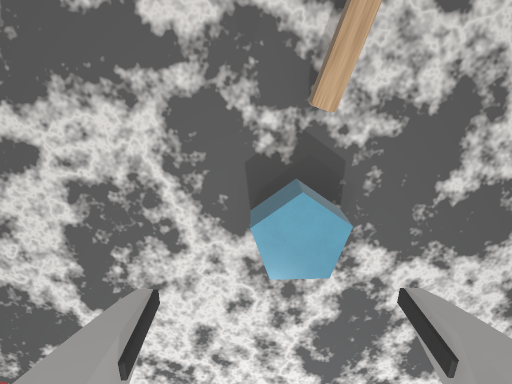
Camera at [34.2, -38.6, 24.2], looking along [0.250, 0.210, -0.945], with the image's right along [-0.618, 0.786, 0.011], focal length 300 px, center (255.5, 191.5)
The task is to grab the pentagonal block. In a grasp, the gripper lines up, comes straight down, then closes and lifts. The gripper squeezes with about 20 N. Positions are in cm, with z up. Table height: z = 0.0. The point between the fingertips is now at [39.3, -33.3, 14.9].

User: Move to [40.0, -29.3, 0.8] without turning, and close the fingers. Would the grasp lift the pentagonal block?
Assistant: Yes

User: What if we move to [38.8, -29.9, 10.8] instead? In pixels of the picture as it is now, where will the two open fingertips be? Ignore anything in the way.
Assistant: [243, 272] and [413, 271]

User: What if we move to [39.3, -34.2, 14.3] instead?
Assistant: [143, 273] and [374, 272]
